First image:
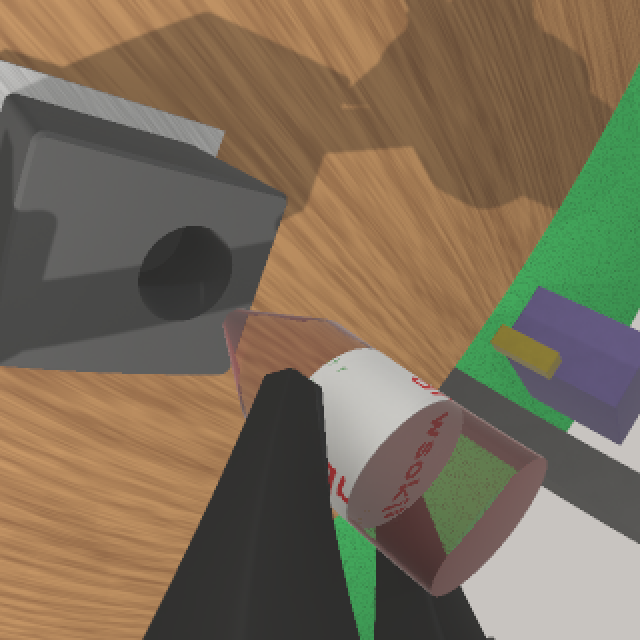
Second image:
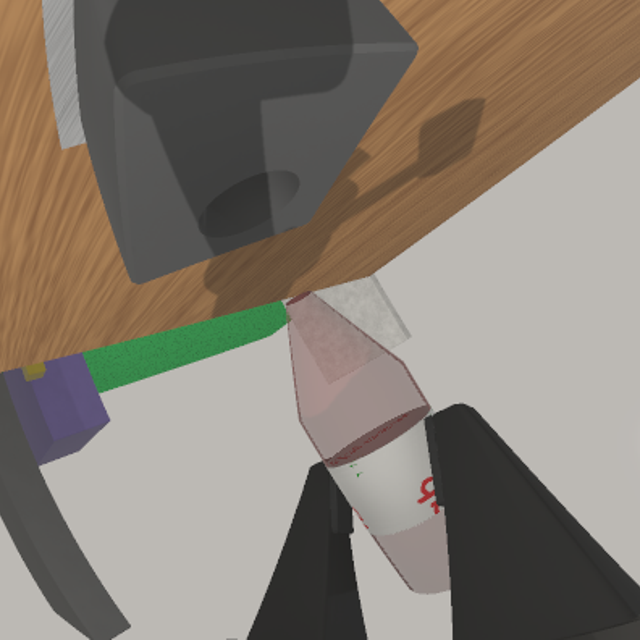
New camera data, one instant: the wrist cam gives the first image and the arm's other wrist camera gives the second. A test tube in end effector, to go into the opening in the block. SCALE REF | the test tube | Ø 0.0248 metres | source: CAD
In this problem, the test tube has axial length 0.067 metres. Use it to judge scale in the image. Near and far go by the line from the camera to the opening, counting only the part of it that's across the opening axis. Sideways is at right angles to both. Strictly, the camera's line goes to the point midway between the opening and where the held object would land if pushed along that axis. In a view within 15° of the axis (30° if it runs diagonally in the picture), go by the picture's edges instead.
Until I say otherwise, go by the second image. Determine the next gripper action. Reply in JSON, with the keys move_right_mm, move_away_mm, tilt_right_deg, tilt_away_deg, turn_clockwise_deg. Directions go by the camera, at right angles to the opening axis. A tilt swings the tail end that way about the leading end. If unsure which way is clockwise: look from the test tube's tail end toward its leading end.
{"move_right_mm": 0.0, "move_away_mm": 0.1, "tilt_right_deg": 0, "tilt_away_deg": 0, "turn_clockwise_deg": 0}
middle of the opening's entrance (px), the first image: (187, 275)
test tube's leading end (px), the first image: (236, 322)
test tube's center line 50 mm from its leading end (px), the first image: (409, 468)
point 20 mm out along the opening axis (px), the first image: (227, 313)
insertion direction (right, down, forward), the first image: [-0.64, -0.27, 0.72]
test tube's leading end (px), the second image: (298, 298)
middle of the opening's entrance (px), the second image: (249, 206)
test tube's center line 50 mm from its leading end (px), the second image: (418, 500)
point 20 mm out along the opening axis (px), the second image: (290, 282)
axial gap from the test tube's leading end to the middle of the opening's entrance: 23.9 mm
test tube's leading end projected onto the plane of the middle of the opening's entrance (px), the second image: (249, 206)
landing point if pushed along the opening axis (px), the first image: (186, 275)
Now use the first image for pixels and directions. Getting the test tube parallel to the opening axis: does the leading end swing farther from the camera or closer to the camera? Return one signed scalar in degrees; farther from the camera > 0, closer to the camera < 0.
0
